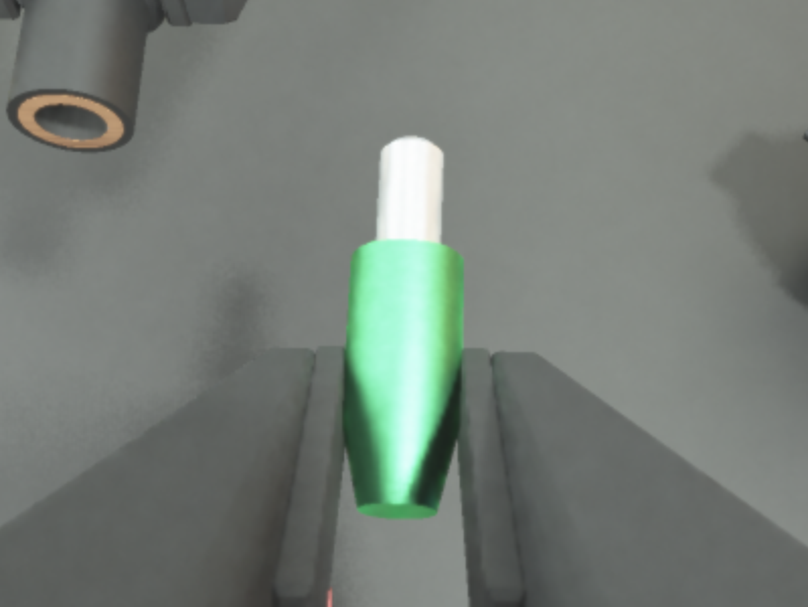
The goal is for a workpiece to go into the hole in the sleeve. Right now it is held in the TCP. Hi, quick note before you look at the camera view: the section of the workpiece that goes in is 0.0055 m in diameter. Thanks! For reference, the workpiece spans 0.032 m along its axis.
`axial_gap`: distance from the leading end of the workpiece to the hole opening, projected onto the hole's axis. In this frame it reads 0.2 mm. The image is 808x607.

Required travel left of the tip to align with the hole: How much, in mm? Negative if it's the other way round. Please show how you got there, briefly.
Tip at (412, 147), hole at (71, 122)
Gap along the axis ≈ 0.2 mm
Pushed straight in, it lands at (412, 145)
Its miss has a component of 341.9 px right
Scale that way ≈ 11.62 px/mm
Offset = 341.9 / 11.62 = 29.4 mm
=> +29.4
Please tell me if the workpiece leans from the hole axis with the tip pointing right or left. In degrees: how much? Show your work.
Tip at (412, 147)
30 mm back along its center line: (398, 484)
If it were straight, that would be at (403, 485)
The difference has a component of 5.0 px left
At about 12.64 px/mm, that's 5.0 / 12.64 = 0.4 mm
Its rear end leans asin(0.4 / 30) = 1° that way, so its tip points right
=> 1 degree right
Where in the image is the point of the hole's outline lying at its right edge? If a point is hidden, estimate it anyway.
(107, 126)
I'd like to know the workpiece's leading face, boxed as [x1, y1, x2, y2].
[390, 136, 433, 158]
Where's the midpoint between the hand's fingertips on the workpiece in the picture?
(402, 398)
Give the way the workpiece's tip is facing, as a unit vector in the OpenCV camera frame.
[0.04, -0.93, 0.37]
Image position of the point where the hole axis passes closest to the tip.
(70, 123)
